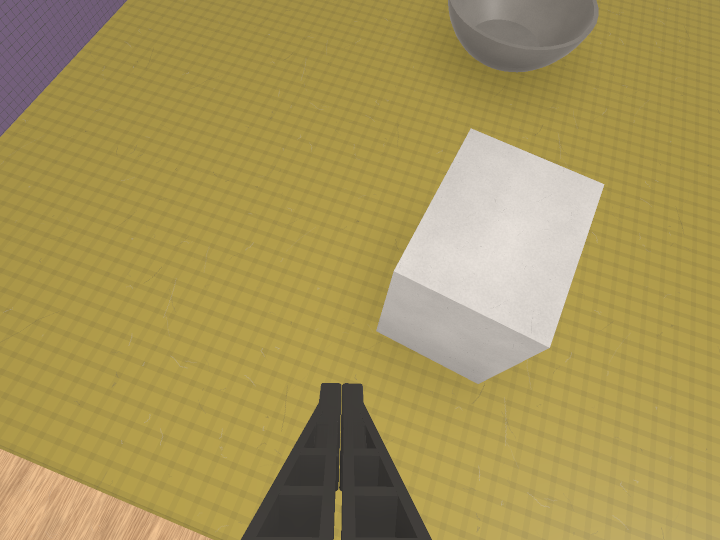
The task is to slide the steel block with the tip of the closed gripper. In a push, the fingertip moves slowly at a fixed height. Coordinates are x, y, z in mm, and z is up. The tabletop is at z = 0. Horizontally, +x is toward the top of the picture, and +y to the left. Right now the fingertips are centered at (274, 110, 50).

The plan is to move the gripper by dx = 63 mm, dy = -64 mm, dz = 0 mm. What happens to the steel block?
It slides along with almost no turn.

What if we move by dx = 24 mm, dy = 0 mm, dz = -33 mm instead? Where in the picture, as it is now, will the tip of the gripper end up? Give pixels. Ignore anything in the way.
(342, 356)
